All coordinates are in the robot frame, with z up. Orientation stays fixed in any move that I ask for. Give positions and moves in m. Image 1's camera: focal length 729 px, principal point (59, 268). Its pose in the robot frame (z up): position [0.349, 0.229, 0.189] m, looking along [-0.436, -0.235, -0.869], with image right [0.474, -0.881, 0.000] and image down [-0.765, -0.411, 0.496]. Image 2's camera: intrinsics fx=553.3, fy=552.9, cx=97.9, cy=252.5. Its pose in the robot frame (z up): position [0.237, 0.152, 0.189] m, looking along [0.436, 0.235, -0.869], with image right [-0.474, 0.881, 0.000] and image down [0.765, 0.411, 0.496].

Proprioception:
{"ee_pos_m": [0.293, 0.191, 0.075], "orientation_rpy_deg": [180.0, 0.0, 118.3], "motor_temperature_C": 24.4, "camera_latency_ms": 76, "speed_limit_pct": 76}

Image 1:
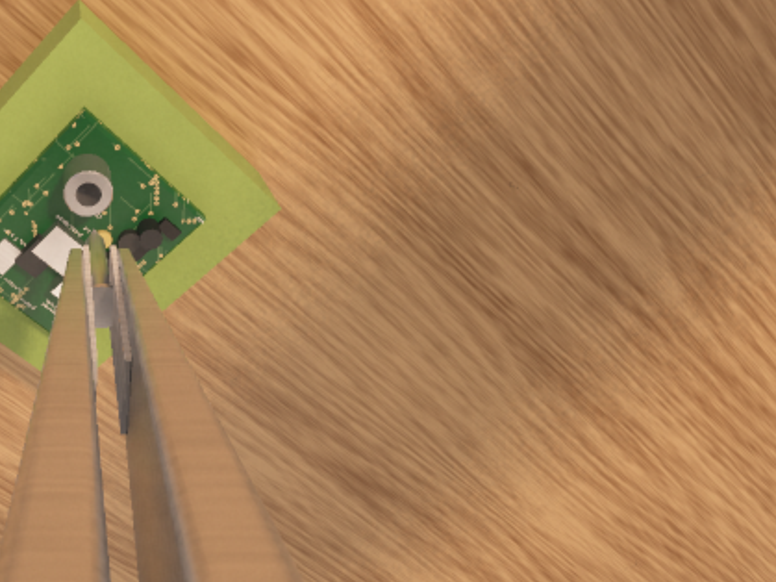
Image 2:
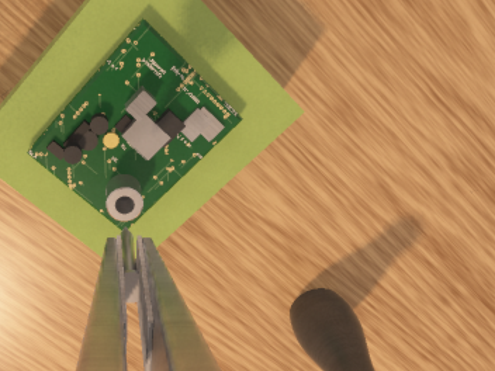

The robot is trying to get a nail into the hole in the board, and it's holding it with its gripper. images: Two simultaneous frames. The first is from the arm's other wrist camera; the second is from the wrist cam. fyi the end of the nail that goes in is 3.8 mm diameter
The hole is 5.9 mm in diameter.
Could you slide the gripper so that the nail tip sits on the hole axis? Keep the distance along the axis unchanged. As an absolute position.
[0.293, 0.192, 0.075]
